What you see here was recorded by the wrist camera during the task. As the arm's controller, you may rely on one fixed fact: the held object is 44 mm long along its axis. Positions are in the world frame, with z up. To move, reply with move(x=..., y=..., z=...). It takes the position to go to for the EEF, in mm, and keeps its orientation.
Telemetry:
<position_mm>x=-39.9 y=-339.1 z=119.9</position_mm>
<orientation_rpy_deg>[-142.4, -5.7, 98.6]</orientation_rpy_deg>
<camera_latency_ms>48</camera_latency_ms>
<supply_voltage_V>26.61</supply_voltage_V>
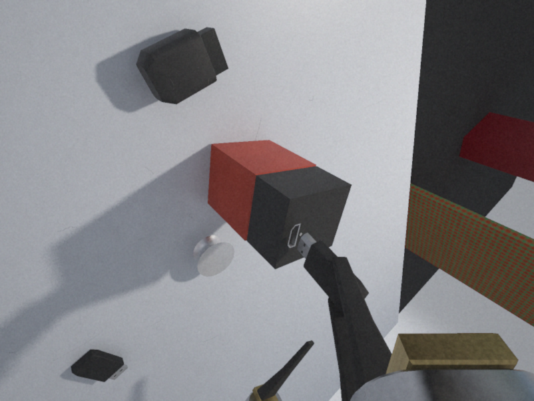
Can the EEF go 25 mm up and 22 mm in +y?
move(x=-39.9, y=-317.1, z=144.9)
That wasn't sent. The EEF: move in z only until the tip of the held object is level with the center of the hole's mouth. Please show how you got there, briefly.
Now at x=-39.9 y=-339.1 z=119.9
Move by x=0.0 y=0.0 z=-5.7
x: -39.9 + 0.0 = -39.9
y: -339.1 + 0.0 = -339.1
z: 119.9 - 5.7 = 114.2
=> move(x=-39.9, y=-339.1, z=114.2)
